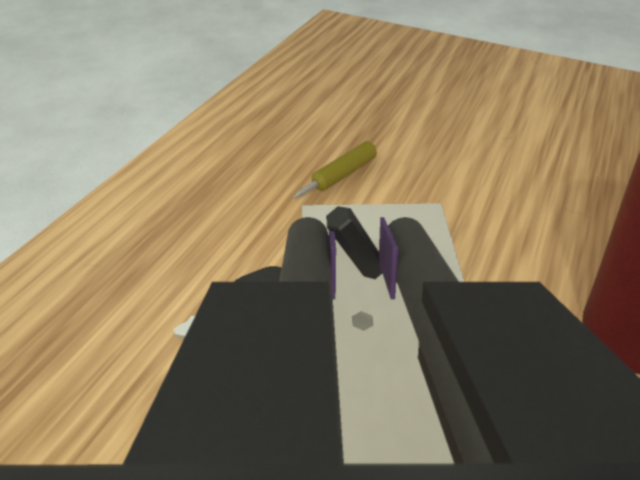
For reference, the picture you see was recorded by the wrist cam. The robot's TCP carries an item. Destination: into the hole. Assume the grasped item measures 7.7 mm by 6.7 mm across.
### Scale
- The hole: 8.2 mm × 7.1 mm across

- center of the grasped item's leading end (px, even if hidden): (374, 268)
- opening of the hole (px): (362, 320)
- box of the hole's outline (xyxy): [351, 311, 373, 330]
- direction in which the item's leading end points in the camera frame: [0.41, 0.51, 0.76]
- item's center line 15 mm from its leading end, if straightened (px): (378, 231)
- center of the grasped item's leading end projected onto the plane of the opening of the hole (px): (366, 333)
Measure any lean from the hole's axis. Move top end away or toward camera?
away
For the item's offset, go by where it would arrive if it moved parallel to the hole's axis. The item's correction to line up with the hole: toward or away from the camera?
Away
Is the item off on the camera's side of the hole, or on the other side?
the camera's side
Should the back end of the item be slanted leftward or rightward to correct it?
It should be slanted rightward.
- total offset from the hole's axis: 5 mm
